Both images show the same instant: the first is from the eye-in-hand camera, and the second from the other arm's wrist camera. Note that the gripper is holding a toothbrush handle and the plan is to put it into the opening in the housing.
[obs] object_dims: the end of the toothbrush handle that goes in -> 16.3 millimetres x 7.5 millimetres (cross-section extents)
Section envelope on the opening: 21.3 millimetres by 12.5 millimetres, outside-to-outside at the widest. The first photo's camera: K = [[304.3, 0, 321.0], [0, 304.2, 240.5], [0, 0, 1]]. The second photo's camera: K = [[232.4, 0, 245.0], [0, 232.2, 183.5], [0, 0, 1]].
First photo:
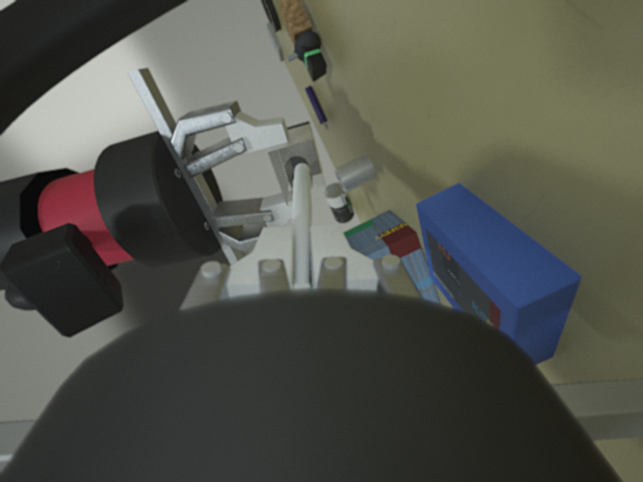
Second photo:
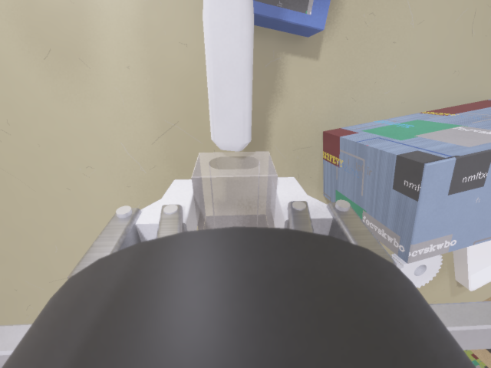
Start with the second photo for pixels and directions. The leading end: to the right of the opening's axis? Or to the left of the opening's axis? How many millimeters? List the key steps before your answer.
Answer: Leading end at (231, 148), opening at (234, 162)
Gap along the axis ≈ 5.4 mm
Pushed straight in, it lands at (231, 160)
Its miss has a component of 2.9 px left
Scale that way ≈ 2.38 px/mm
Offset = 2.9 / 2.38 = 1.2 mm
Answer: 1.2 mm left

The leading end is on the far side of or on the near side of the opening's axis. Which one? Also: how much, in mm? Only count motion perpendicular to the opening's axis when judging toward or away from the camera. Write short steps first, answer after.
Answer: The second photo: leading end at (231, 148), opening at (234, 162)
The first photo: leading end at (302, 176), opening at (299, 175)
Let g be the gap along the axis, d the offset away from the second photo's camera, and s the offset to the right in the second photo
s ≈ -1.2 mm
In the second photo it looks 5.8 mm out along the axis: 0.91 g + 0.42 d = 5.8
In the first photo it looks 1.6 mm across the axis (right is positive): 0.96 d + 0.27 s = 1.6
Solving: g = 5.4 mm, d = 2.0 mm
Answer: 2.0 mm to the far side

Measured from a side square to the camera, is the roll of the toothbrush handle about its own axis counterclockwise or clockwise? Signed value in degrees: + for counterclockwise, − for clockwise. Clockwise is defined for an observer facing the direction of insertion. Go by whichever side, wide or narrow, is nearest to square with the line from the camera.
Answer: -15

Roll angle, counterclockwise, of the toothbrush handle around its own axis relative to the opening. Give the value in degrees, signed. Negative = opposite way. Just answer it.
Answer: -15

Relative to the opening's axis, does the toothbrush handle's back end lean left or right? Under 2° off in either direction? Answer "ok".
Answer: ok
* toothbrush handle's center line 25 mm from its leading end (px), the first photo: (302, 197)
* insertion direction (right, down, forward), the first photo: [-0.07, -0.54, 0.84]
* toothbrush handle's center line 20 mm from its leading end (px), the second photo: (230, 98)
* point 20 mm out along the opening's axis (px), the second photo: (233, 113)
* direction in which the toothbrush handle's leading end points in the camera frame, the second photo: [-0.01, 0.85, 0.52]
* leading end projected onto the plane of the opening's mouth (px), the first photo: (302, 172)

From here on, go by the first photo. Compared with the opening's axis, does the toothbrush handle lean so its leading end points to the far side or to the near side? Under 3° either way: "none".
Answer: none
